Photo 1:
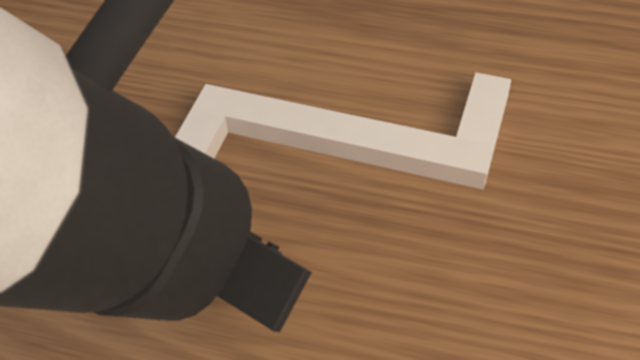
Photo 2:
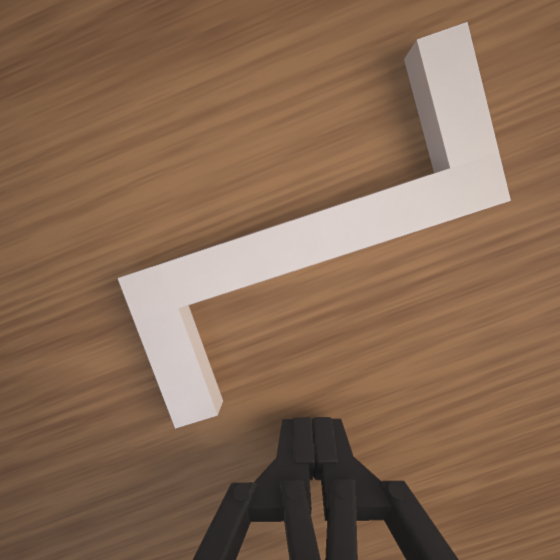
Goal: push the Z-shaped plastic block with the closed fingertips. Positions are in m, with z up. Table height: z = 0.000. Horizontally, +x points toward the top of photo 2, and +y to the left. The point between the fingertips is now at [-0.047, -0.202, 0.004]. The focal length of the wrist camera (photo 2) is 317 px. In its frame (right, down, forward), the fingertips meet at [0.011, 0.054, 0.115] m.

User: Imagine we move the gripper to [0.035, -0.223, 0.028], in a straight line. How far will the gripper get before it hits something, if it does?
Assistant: All the way
